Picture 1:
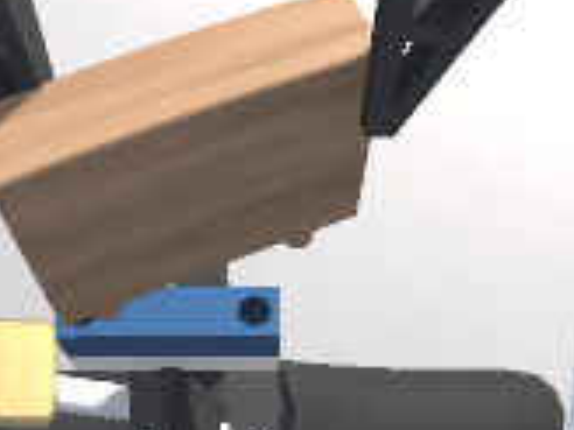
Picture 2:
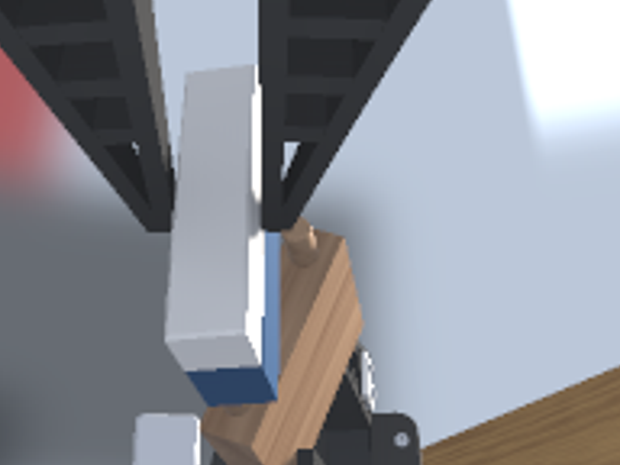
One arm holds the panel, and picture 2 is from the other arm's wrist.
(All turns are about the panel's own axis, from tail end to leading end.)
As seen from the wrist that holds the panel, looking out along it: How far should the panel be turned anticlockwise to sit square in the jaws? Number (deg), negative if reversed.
-23

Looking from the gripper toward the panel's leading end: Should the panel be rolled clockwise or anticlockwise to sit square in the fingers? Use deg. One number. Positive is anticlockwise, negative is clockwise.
-23

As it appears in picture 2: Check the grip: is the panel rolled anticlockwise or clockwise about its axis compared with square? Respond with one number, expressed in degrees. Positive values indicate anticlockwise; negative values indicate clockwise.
-23

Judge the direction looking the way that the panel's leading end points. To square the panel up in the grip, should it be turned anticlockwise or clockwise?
Clockwise
